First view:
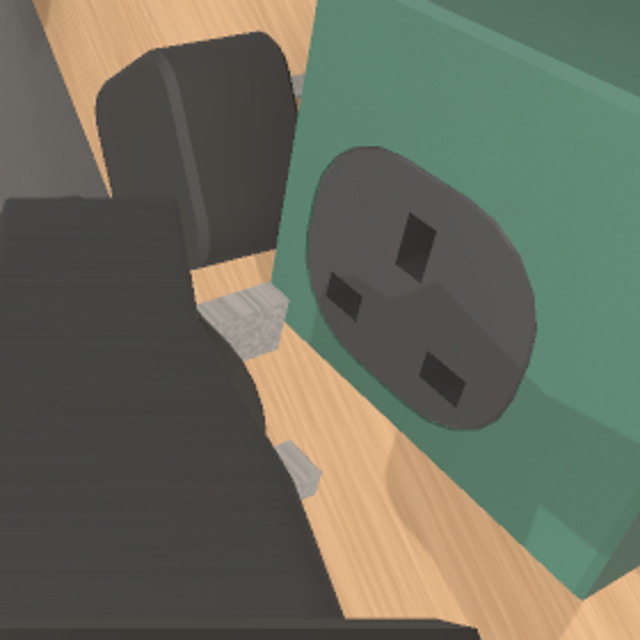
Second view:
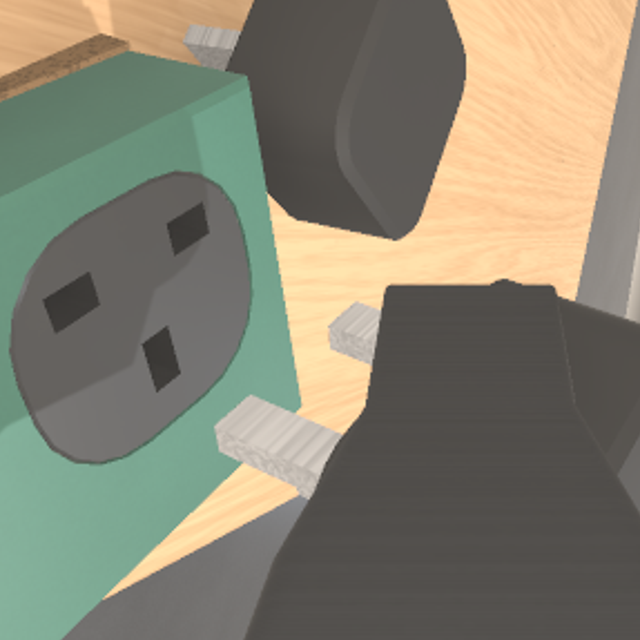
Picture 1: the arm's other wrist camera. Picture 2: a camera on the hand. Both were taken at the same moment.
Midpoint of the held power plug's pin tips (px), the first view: (266, 359)
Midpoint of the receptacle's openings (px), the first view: (403, 288)
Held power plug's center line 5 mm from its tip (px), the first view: (235, 370)
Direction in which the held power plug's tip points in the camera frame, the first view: [0.88, -0.26, 0.40]
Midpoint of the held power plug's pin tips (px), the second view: (296, 424)
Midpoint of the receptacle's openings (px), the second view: (150, 318)
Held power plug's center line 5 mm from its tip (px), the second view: (327, 437)
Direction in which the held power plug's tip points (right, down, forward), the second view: [-0.88, -0.34, 0.33]
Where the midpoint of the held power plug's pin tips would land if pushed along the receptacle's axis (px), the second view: (127, 358)
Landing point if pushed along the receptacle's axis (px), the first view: (437, 291)
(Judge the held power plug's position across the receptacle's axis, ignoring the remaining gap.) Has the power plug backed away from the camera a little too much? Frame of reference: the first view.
No
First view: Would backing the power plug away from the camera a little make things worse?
No
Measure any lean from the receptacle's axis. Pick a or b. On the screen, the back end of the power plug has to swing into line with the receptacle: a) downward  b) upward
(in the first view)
a
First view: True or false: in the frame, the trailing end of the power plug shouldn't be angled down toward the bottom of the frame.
False
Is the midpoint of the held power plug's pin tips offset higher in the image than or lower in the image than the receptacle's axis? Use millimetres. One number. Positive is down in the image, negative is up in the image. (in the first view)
2.2
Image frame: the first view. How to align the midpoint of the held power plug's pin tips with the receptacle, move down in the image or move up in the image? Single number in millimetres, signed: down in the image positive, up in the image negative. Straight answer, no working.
-2.2
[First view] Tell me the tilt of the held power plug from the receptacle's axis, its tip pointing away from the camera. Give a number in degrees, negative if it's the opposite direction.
2
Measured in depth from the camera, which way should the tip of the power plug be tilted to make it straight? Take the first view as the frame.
Toward the camera
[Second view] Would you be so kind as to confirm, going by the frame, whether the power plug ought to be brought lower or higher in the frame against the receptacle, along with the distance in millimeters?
Higher, 6.6 mm
